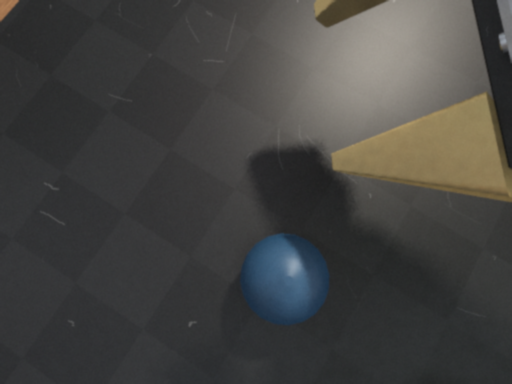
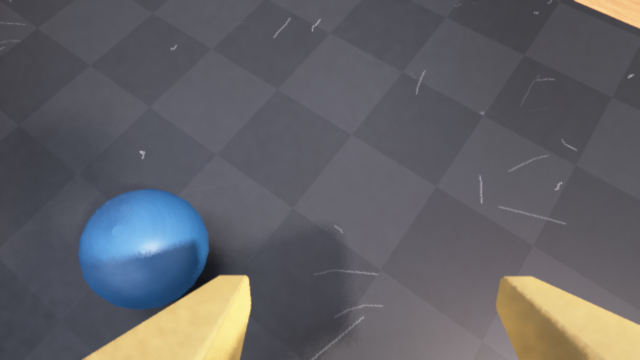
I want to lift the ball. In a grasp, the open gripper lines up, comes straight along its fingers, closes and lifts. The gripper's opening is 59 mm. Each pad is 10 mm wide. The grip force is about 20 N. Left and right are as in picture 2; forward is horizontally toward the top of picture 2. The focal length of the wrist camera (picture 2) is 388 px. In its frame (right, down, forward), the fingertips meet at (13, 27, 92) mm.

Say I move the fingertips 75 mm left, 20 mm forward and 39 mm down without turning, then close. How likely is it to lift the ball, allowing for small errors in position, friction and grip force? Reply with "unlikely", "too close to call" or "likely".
likely
